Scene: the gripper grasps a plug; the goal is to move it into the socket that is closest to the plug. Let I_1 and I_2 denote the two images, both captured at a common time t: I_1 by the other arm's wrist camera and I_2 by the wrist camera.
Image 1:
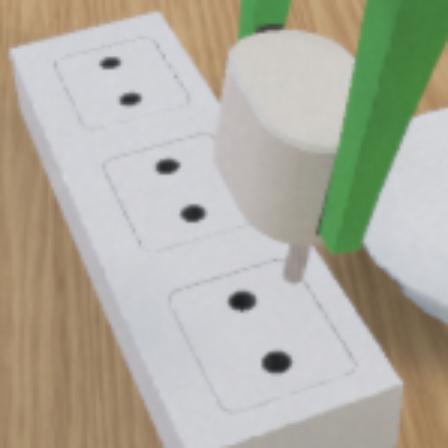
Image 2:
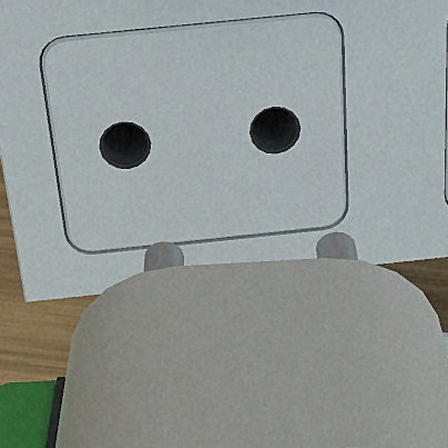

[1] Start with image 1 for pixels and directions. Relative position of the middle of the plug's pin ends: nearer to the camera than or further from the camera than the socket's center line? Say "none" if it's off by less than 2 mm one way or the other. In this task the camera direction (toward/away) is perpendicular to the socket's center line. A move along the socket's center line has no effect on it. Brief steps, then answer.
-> Image 1: tip at [273, 244], socket at [259, 330]
Image 2: tip at [249, 249], socket at [200, 138]
Let g be the gap along the axis, d the offset away from image 1's camera, and s the offset to the right in image 1
s ≈ 3.7 mm
In image 1 it looks 17.3 mm out along the axis: 0.67 g + 0.74 d - 0.01 s = 17.3
In image 2 it looks 3.3 mm across the axis (right is positive): 0.9 d - 0.44 s = 3.3
Solving: g = 19.8 mm, d = 5.5 mm
So: Further

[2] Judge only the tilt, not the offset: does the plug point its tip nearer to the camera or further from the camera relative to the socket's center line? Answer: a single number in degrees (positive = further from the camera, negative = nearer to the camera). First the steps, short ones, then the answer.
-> If it were straight, the plug would be seen about 46° from end-on
It's seen about 46° from end-on
Its rear end leans 46 - 46 = 0°
So: 0
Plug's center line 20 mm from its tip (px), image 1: [291, 169]
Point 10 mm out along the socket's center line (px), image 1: [257, 298]
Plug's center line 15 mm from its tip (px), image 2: [255, 344]
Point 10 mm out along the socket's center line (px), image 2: [206, 171]
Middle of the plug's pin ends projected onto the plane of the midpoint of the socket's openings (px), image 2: [232, 173]
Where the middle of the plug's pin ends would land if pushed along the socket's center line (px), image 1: [275, 311]
